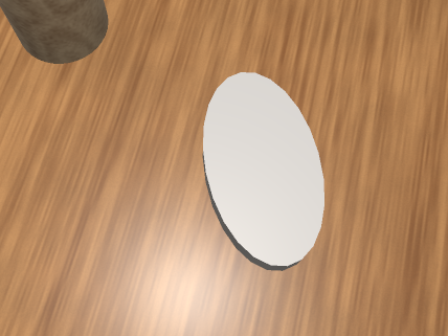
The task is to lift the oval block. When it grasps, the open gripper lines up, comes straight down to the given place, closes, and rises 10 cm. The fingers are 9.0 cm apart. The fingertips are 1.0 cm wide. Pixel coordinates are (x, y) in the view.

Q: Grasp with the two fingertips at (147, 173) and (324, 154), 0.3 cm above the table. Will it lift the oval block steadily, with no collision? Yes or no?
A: Yes
